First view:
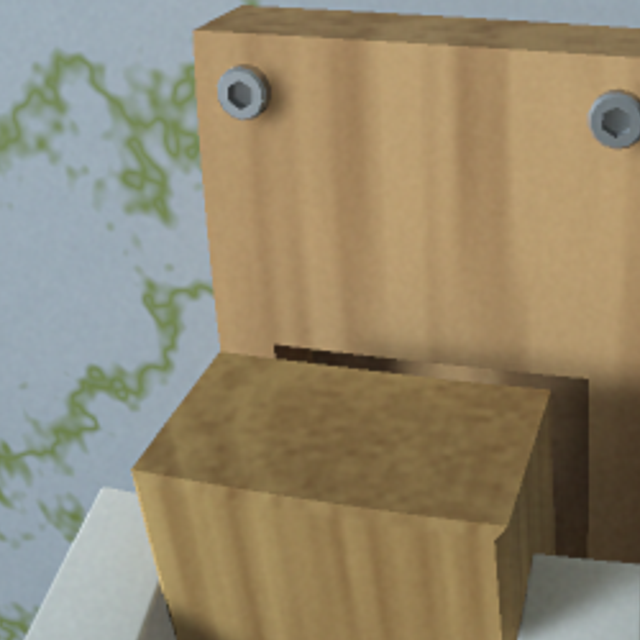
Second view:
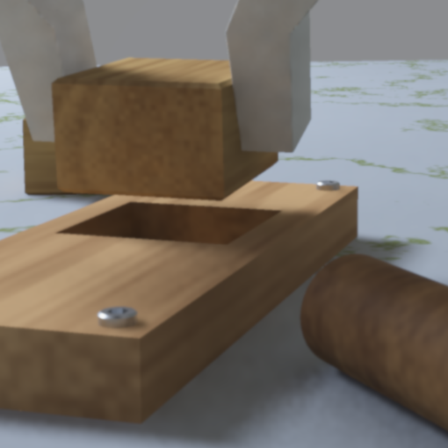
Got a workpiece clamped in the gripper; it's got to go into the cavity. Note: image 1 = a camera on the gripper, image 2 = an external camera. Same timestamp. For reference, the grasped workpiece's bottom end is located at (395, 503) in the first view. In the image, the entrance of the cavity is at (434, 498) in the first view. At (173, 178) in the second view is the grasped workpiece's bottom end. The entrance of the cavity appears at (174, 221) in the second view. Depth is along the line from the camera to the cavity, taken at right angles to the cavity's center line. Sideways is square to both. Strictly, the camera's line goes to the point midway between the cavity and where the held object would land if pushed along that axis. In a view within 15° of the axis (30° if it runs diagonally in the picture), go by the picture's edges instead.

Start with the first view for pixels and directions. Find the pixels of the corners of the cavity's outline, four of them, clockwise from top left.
(273, 344), (589, 378), (588, 633), (306, 594)
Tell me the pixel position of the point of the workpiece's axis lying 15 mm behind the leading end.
(350, 605)
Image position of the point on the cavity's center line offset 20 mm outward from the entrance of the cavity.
(380, 618)
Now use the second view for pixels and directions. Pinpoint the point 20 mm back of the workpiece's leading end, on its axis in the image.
(169, 73)
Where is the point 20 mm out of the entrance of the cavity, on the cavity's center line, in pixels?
(173, 115)
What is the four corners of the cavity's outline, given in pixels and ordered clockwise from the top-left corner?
(54, 233), (130, 201), (283, 210), (227, 244)
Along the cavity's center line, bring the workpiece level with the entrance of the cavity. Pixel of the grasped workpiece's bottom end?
(174, 216)
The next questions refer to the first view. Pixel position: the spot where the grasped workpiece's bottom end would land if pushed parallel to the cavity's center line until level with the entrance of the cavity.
(415, 463)
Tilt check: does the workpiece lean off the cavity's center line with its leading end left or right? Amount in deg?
Left, 1°
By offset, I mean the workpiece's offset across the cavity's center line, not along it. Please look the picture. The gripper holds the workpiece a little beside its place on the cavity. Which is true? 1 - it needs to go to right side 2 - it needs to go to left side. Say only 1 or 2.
1
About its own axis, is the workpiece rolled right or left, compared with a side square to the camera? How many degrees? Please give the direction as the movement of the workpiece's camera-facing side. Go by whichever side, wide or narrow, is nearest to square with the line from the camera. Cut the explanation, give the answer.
Left, 23°
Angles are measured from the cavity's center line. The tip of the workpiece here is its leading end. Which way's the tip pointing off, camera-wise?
Toward the camera.
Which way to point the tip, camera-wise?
Away from the camera.
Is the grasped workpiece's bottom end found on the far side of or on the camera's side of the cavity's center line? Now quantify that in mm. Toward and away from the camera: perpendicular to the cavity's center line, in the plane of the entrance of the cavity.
Camera's side, 3.1 mm
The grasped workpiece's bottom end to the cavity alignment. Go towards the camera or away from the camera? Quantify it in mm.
Away, 3.1 mm
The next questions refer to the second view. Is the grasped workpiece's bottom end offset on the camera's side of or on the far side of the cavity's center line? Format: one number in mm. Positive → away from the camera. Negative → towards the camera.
4.5
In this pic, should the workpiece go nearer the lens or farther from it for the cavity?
Nearer
